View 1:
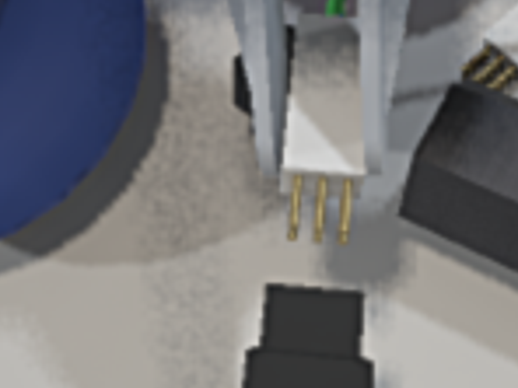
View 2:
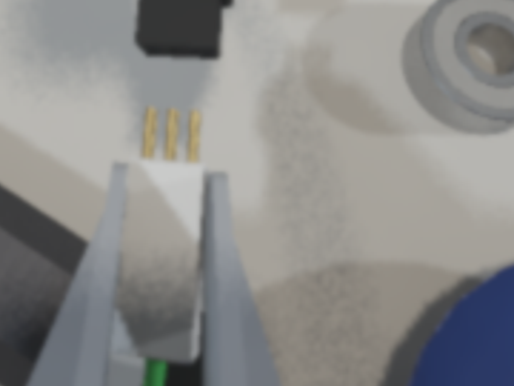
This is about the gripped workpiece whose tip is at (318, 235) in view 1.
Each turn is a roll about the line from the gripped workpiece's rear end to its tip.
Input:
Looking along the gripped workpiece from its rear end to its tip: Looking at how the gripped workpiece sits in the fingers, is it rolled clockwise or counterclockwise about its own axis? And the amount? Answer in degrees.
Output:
11 degrees counterclockwise
